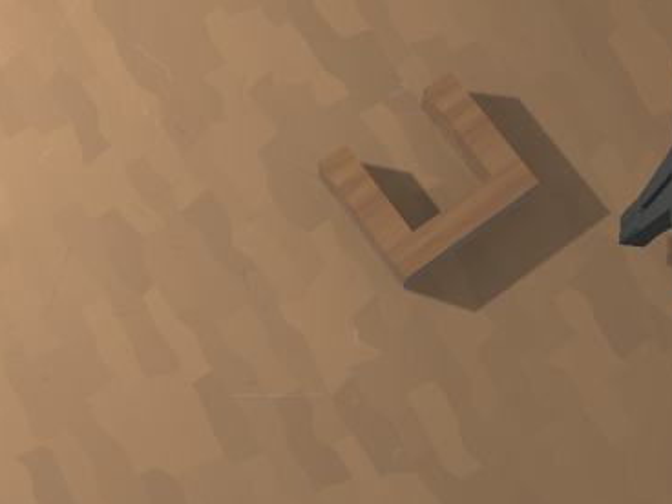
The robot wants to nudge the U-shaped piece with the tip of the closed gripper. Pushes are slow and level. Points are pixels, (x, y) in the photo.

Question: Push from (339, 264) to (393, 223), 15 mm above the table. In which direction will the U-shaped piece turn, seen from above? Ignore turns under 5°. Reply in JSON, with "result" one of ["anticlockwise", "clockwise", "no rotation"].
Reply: {"result": "no rotation"}
